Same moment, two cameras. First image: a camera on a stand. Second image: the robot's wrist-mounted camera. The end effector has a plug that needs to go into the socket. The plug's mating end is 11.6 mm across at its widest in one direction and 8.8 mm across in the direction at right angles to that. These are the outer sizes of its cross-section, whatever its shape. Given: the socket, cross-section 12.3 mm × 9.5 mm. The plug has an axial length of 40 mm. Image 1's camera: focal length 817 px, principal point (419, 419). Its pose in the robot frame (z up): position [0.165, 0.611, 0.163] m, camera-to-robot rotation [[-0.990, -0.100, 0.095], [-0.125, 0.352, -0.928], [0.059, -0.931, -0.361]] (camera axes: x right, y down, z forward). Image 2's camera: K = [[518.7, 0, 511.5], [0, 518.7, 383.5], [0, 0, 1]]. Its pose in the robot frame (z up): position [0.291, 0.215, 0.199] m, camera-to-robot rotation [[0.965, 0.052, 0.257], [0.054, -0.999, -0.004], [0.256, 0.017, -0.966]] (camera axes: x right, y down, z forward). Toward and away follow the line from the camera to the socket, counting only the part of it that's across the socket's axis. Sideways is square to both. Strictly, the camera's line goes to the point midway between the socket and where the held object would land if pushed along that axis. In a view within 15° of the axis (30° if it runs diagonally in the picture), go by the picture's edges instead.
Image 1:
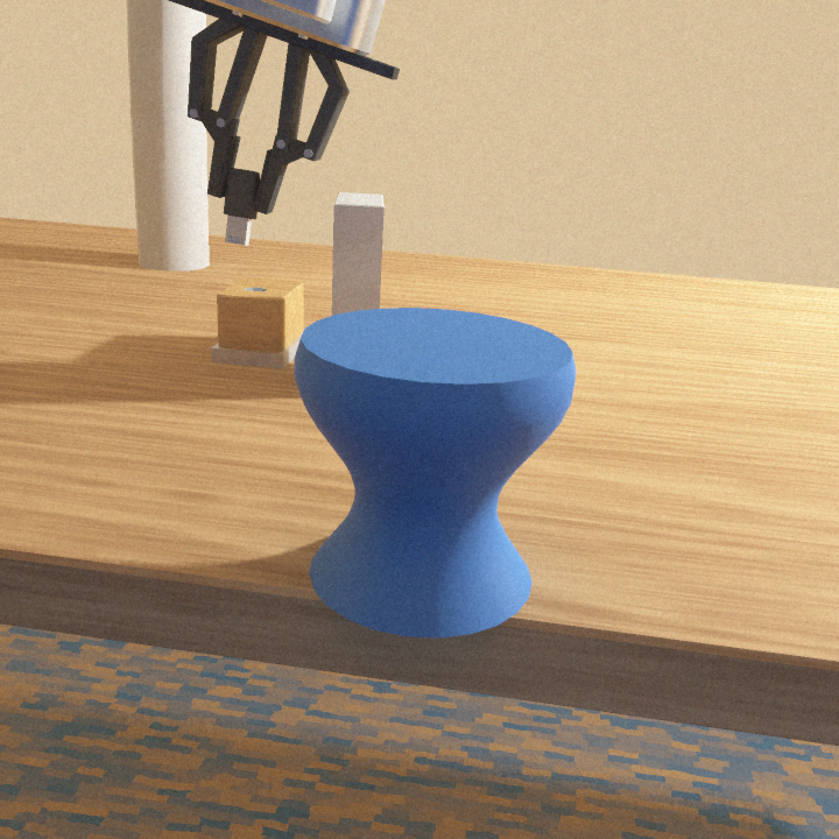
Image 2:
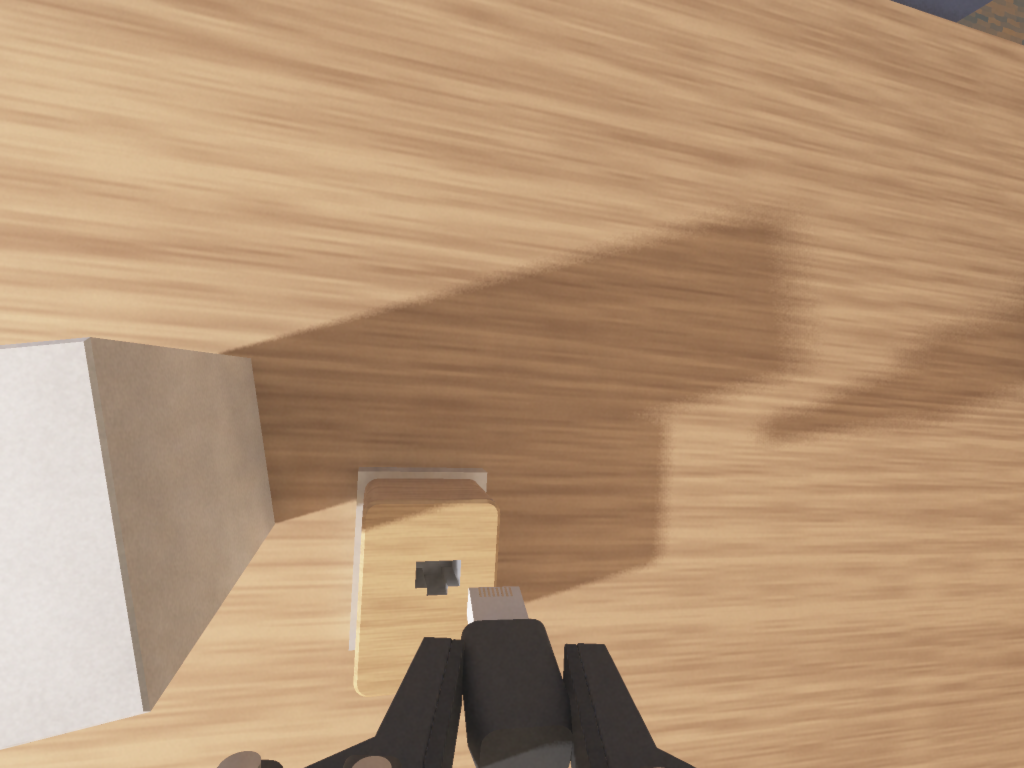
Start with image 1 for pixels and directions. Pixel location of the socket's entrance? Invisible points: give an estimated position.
(255, 289)
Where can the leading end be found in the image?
(236, 244)
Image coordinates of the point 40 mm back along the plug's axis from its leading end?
(245, 170)
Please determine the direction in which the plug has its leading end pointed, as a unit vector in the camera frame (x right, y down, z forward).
[-0.16, 0.97, 0.18]
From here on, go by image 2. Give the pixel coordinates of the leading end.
(492, 599)
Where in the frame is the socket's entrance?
(438, 573)
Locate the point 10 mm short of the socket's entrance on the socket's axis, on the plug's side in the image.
(442, 588)
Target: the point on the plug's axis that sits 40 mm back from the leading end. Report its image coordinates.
(526, 754)
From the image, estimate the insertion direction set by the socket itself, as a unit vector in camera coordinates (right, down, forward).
[-0.26, -0.02, 0.97]
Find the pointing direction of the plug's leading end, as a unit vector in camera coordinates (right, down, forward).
[-0.16, -0.20, 0.97]
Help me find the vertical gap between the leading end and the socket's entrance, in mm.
25.7 mm
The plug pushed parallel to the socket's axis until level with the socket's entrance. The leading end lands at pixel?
(472, 560)
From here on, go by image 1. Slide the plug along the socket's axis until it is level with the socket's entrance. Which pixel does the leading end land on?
(237, 289)
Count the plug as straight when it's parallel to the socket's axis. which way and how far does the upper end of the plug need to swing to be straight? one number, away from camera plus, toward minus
-9°
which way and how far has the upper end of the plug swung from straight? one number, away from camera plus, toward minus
+9°
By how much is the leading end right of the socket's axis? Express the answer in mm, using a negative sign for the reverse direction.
-9.9
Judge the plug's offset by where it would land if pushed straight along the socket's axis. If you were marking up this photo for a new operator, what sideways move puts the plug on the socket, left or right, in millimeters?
Right, 9.9 mm
